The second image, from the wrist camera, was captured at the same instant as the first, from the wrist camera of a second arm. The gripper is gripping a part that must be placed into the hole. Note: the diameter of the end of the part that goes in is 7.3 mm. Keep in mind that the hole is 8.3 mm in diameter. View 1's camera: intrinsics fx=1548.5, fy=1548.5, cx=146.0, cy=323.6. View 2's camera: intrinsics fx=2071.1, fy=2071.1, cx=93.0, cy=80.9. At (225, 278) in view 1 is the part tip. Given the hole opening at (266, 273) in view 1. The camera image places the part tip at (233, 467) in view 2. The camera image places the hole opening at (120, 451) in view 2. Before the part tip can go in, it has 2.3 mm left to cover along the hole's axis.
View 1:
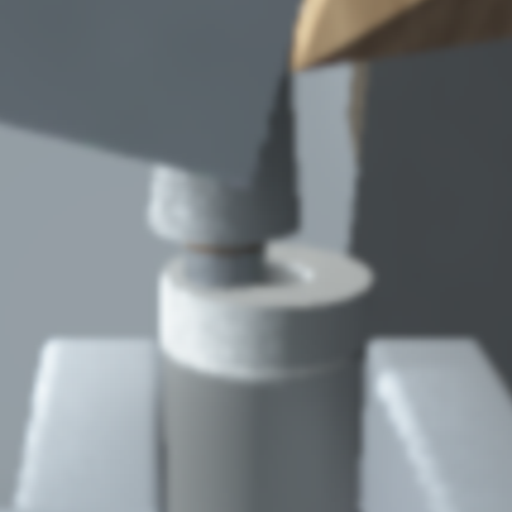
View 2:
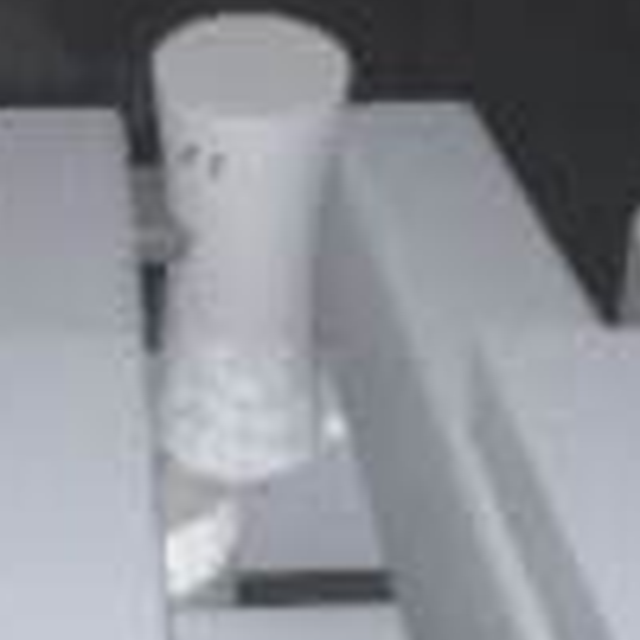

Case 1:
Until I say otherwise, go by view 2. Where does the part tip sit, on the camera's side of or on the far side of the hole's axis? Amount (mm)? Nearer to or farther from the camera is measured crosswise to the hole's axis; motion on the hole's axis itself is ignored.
4 mm to the camera's side
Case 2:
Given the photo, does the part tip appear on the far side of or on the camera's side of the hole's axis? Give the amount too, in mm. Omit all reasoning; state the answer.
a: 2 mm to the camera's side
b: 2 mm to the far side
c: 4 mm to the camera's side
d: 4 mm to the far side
c
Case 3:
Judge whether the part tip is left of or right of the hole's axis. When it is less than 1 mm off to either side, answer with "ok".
Right
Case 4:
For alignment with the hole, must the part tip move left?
Yes
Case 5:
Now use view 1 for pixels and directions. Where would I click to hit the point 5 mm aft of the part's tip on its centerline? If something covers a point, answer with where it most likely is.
(226, 224)
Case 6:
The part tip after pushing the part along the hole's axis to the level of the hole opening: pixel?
(224, 302)
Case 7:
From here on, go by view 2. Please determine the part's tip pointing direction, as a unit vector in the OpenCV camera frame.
[0.00, 0.84, 0.54]
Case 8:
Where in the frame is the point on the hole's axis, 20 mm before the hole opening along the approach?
(121, 253)
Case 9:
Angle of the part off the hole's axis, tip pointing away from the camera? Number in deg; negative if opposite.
0
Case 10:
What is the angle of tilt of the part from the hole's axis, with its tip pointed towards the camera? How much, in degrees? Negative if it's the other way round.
0
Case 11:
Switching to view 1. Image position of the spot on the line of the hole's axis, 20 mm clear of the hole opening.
(272, 62)
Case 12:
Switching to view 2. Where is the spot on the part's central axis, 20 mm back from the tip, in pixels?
(242, 263)
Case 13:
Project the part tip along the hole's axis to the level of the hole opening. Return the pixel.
(232, 489)
